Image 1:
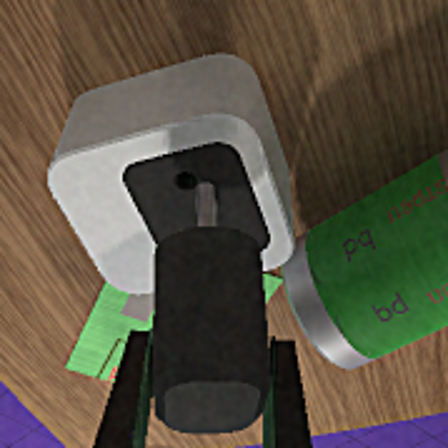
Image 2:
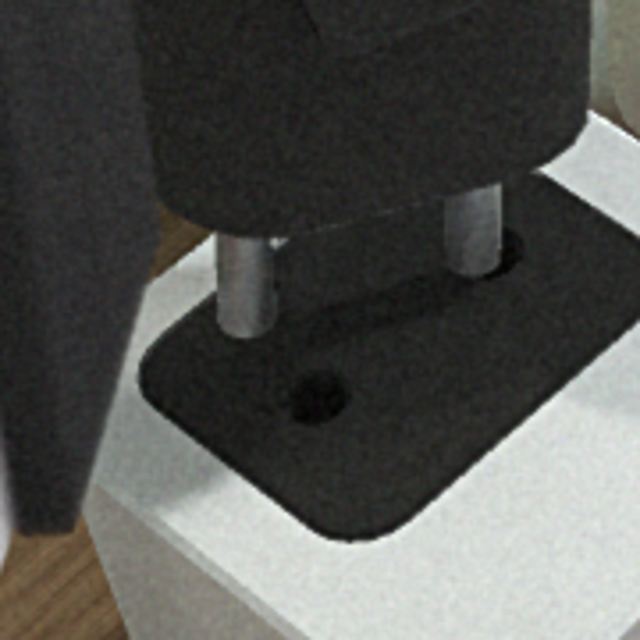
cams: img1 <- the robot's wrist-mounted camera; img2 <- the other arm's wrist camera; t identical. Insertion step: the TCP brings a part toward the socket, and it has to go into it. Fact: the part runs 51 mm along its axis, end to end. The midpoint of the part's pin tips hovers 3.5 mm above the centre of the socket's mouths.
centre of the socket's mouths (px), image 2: (403,323)
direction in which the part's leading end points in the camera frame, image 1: [0.02, -0.82, 0.57]
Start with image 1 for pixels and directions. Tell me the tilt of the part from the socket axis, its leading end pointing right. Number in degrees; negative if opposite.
-5
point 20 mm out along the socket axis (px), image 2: (360,154)
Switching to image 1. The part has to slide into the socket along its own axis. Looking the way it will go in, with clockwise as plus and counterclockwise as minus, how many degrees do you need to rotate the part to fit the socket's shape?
-20°
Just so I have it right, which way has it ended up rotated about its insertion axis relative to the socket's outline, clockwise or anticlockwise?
Clockwise
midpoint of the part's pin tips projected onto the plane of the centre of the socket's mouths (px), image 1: (205,203)
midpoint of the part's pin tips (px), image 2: (361,293)
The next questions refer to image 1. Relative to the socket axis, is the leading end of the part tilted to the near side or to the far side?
near side
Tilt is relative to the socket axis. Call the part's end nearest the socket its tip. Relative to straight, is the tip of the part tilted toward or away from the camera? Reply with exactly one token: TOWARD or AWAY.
TOWARD
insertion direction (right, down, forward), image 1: [0.11, -0.69, 0.71]
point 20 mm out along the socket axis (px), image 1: (193,266)
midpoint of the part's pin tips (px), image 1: (204,212)
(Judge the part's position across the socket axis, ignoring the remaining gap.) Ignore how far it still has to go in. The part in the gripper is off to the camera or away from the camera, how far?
To the camera, 2.4 mm.
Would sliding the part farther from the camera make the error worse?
No
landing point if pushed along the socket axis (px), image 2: (369,321)
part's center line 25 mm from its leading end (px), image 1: (207,301)
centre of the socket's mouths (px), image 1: (198,209)
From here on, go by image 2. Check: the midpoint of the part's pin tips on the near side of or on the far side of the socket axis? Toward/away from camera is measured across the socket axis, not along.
far side
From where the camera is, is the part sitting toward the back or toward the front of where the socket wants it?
back
